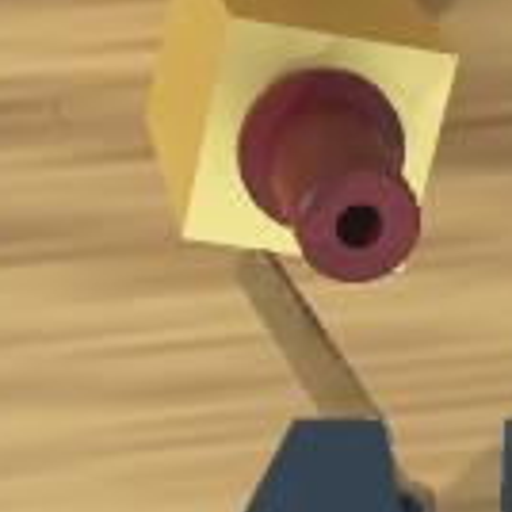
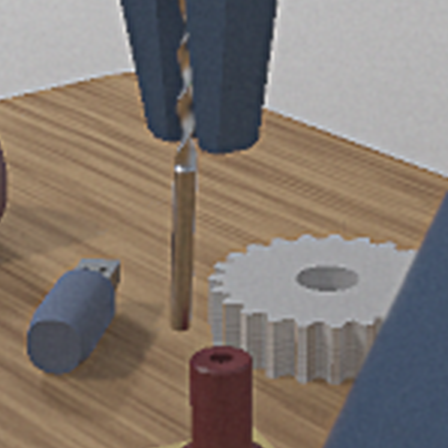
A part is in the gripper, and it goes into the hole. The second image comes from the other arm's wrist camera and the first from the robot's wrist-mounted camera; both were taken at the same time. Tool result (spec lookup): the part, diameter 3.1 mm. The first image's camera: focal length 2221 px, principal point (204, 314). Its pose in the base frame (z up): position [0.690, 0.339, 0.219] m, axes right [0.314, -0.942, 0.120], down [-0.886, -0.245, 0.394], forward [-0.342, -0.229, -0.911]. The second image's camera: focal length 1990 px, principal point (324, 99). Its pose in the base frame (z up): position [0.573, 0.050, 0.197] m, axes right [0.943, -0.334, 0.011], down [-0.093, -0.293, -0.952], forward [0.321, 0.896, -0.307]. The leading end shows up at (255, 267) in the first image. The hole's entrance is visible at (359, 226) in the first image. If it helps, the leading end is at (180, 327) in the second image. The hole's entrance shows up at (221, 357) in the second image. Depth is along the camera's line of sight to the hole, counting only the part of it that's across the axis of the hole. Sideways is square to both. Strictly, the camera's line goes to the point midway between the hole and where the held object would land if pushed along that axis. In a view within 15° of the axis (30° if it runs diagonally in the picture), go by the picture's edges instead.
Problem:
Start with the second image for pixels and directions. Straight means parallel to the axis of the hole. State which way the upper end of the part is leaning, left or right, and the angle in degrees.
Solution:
Right, 2.3 degrees
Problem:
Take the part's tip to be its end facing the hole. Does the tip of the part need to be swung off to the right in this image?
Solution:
Yes.
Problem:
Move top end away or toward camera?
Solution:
away
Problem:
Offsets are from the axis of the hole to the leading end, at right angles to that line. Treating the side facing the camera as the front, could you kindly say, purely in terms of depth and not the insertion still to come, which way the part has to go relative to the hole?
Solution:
Toward the front
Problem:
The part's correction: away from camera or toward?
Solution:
Toward the camera.
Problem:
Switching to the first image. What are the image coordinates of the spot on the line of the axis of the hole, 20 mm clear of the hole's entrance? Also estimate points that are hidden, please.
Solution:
(418, 342)
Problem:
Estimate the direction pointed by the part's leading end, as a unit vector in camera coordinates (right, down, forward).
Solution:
[-0.24, -0.42, 0.88]
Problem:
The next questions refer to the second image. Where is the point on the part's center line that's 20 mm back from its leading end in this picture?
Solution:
(184, 203)
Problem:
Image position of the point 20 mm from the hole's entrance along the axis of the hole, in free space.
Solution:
(220, 225)
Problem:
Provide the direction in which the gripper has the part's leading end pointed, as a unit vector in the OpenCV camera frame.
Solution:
[-0.06, 0.91, 0.42]
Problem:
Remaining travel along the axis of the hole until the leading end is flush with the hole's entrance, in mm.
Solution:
2.4 mm
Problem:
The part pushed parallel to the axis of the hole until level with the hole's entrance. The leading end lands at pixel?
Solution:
(180, 342)
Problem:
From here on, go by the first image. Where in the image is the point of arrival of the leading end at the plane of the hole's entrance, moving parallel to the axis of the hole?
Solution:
(250, 254)
